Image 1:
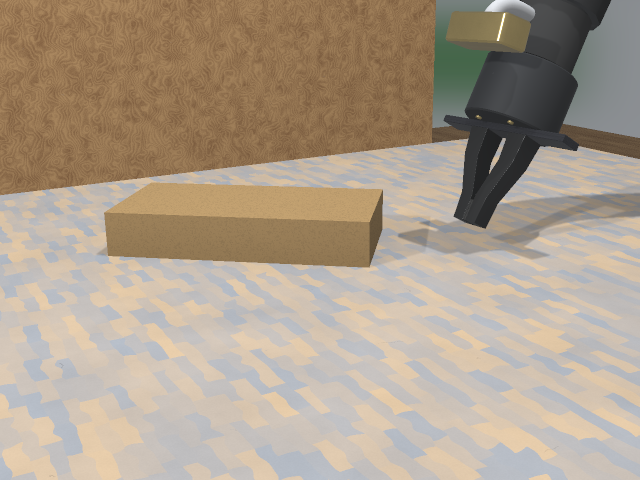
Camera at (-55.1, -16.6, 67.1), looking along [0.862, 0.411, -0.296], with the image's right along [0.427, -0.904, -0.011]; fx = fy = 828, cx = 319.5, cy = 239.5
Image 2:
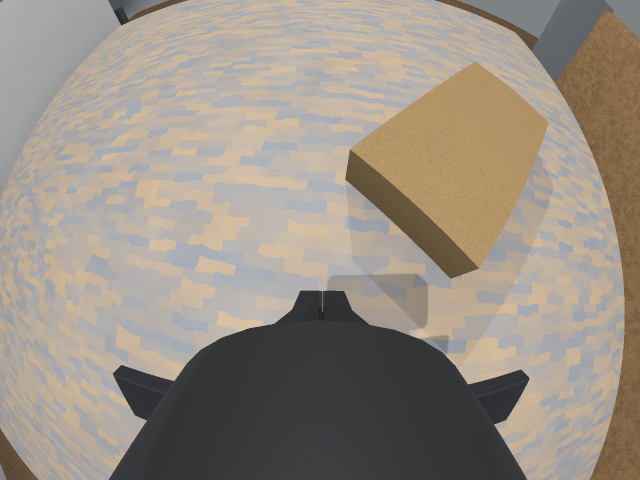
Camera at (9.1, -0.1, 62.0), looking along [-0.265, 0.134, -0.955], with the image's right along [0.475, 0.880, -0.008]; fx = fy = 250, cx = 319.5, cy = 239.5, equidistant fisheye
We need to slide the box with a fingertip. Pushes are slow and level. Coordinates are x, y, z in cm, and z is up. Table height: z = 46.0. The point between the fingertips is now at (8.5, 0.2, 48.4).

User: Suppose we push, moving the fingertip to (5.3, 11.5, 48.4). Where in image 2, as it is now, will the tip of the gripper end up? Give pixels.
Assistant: (443, 176)

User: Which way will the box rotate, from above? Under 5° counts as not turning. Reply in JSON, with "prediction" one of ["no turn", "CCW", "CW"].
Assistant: {"prediction": "no turn"}
